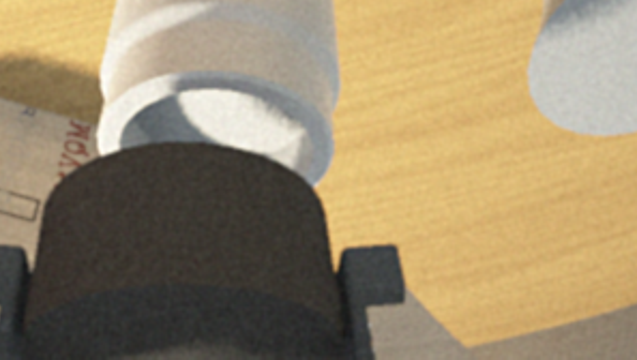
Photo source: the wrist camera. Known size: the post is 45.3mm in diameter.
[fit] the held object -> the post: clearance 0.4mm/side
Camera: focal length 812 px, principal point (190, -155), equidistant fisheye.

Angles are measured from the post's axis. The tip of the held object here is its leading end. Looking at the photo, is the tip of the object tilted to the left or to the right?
To the left.

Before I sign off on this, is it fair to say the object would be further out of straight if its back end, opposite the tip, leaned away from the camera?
No

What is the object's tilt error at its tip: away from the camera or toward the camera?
The tip is off by 4° away from the camera.

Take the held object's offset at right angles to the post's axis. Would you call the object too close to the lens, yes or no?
Yes

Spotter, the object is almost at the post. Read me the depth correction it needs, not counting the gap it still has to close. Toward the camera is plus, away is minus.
-3.3 mm

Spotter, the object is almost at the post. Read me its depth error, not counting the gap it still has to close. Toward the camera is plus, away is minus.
+3.3 mm

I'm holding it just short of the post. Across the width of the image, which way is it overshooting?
To the left.

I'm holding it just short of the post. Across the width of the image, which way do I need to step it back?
To the right.
